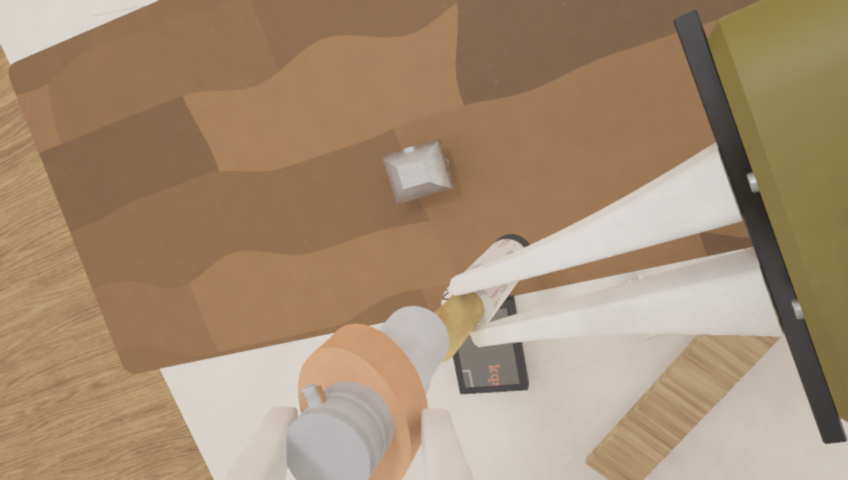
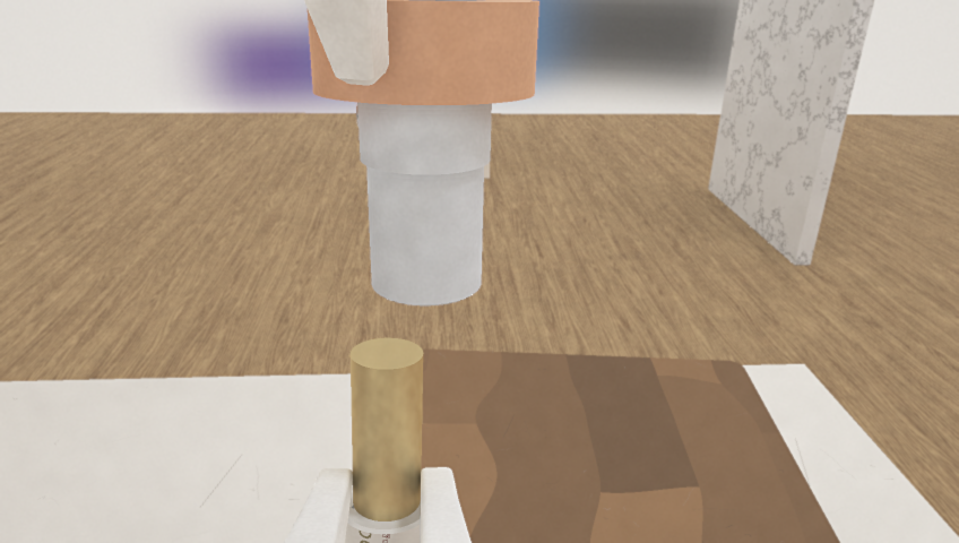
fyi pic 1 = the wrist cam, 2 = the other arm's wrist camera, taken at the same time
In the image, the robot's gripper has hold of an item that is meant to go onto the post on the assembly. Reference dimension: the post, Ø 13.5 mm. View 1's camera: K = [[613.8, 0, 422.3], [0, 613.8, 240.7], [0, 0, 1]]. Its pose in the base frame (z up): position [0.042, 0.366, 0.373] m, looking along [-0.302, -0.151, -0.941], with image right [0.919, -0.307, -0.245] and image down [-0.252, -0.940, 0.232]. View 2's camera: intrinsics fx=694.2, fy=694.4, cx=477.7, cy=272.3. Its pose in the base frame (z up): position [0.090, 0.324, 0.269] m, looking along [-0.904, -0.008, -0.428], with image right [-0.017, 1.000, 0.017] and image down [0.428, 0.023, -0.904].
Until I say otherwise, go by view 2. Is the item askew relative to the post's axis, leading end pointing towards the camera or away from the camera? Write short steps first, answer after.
Leading end at [426, 282]
30 mm back along its center line: [425, 111]
If it were straight, that would be at [430, 109]
The difference has a component of 1.4 px towards the camera
At about 0.68 px/mm, that's 1.4 / 0.68 = 2.1 mm
Its tail end leans asin(2.1 / 30) = 4° that way, so its leading end points away from the camera
Final answer: Away

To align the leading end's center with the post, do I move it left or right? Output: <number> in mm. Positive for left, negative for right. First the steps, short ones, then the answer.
Leading end at [426, 282], post at [387, 352]
Gap along the axis ≈ 14.8 mm
Pushed straight on, it lands at [425, 358]
Its miss has a component of 38.4 px right
Scale that way ≈ 5.44 px/mm
Offset = 38.4 / 5.44 = 7.1 mm
Final answer: 7.1

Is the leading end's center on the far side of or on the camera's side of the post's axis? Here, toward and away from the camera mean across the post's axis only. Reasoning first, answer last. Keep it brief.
View 2: leading end at [426, 282], post at [387, 352]
View 1: leading end at [416, 337], post at [436, 342]
Let g be the gap along the axis, d the offset away from view 2's camera, and s the offset to the right in view 2
s ≈ 7.0 mm
In view 2 it looks 12.2 mm out along the axis: 0.9 g + 0.43 d - 0.01 s = 12.2
In view 1 it looks 2.7 mm out along the axis: 0.51 g + 0.76 d - 0.41 s = 2.7
Solving: g = 14.9 mm, d = -2.7 mm
Final answer: Camera's side
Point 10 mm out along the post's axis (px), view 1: [424, 355]
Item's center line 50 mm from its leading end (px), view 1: [347, 428]
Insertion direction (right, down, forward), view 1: [0.35, -0.24, 0.90]
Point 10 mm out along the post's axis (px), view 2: [387, 302]
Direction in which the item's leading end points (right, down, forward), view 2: [-0.02, 0.92, 0.39]
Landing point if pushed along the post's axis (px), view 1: [433, 319]
